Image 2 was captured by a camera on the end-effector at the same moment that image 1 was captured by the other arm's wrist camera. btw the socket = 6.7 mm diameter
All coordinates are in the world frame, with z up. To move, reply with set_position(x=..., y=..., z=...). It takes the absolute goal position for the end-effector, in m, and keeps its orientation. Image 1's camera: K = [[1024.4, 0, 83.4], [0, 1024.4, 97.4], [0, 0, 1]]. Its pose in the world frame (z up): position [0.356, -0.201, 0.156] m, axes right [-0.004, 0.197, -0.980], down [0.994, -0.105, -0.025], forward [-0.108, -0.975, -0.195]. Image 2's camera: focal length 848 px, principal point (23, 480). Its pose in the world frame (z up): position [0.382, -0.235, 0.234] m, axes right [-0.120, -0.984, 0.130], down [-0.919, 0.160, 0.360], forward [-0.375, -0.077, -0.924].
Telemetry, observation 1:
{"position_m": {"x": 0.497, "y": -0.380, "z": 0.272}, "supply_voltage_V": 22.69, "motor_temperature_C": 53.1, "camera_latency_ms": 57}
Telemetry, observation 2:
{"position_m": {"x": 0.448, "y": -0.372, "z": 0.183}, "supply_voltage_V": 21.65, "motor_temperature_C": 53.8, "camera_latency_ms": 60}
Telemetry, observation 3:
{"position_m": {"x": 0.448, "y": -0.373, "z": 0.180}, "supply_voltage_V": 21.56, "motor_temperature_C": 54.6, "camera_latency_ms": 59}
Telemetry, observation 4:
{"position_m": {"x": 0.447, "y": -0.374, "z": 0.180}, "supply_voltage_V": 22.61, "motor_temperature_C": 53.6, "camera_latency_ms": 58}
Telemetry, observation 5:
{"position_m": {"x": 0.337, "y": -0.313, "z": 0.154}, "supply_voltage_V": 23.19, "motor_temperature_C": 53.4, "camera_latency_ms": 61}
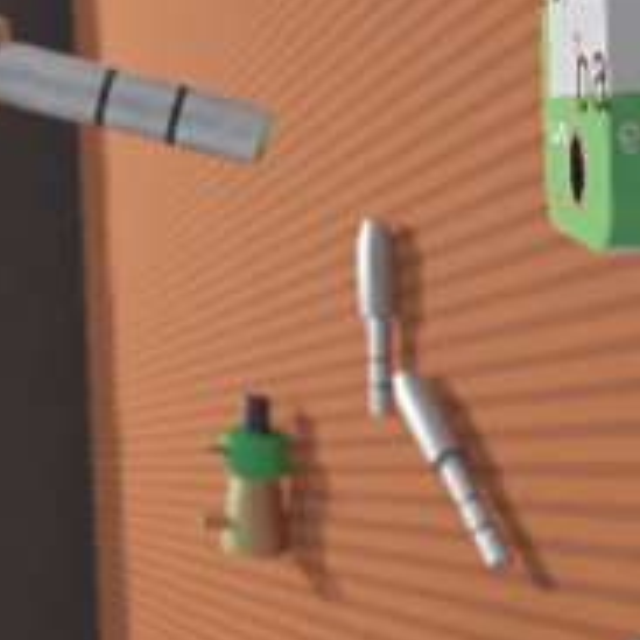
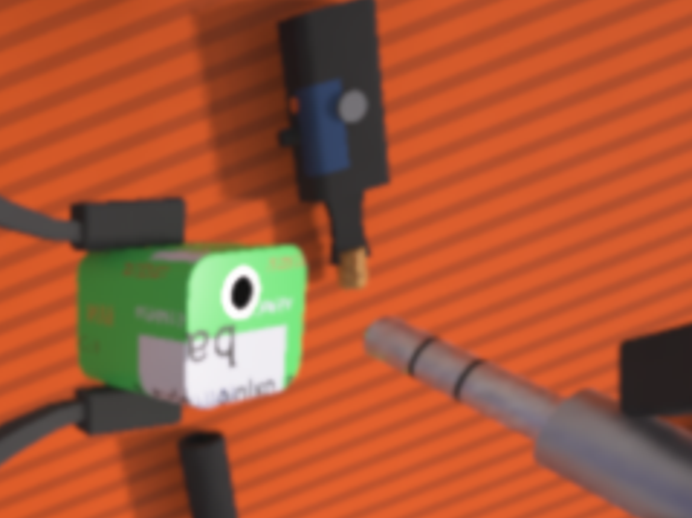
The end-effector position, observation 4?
{"x": 0.447, "y": -0.374, "z": 0.180}
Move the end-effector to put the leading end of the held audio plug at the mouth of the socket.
set_position(x=0.340, y=-0.303, z=0.126)
